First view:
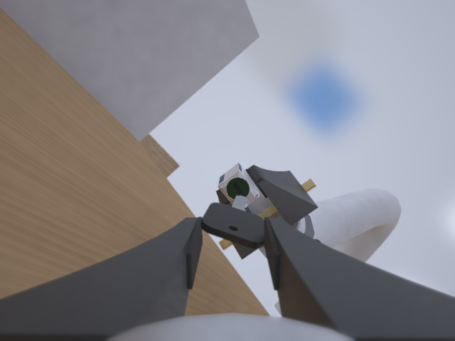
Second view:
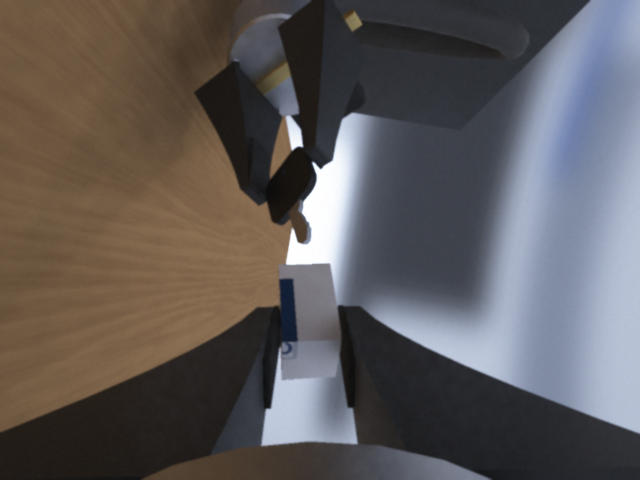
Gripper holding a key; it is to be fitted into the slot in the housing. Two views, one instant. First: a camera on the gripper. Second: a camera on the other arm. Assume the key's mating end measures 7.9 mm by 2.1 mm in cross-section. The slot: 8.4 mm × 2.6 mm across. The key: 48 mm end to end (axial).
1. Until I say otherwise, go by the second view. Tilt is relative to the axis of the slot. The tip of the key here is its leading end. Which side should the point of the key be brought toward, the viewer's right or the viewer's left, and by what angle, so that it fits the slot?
The viewer's left, 7.7°

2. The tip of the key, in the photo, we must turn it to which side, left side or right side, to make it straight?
left

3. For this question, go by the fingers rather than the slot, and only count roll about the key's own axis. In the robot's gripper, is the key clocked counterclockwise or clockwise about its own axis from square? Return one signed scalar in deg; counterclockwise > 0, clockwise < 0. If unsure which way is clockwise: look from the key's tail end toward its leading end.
-16.9

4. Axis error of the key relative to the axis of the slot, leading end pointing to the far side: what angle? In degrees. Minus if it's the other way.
-1.1

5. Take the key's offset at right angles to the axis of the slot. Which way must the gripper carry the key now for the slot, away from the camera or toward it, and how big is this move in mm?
Away from the camera, 2 mm.

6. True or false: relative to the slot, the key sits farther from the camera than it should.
False

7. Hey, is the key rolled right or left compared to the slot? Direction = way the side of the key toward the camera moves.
right

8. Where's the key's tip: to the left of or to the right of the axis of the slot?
right

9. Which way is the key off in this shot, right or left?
It's off to the right.
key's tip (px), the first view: [243, 198]
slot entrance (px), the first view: [237, 188]
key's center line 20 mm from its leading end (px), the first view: [238, 211]
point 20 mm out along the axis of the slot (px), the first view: [238, 198]
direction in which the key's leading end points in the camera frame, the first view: [0.15, -0.25, 0.96]
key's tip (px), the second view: [307, 242]
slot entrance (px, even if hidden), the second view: [305, 284]
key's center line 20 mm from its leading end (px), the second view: [296, 207]
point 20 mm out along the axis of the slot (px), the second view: [301, 241]
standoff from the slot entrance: 18 mm
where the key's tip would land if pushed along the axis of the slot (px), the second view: [311, 279]
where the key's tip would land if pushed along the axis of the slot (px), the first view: [242, 189]

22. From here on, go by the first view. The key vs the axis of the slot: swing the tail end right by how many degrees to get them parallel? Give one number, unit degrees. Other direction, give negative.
7.1

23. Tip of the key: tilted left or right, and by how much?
Right by 7.1°
